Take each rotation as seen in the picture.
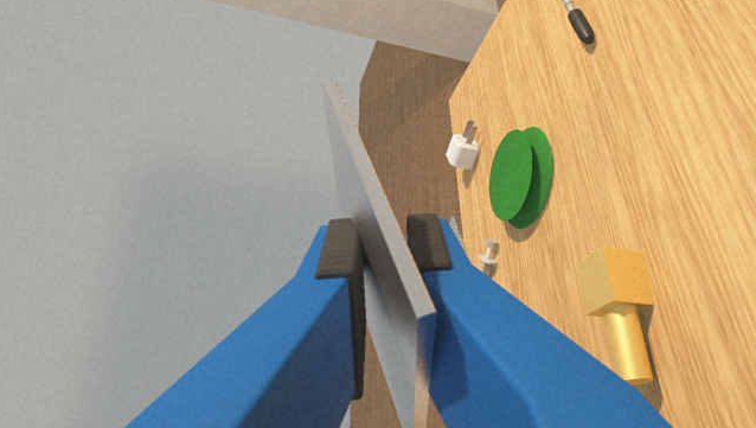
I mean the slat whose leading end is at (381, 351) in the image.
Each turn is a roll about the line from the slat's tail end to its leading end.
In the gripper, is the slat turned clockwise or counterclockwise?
Counterclockwise
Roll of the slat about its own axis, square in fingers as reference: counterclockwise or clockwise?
Counterclockwise
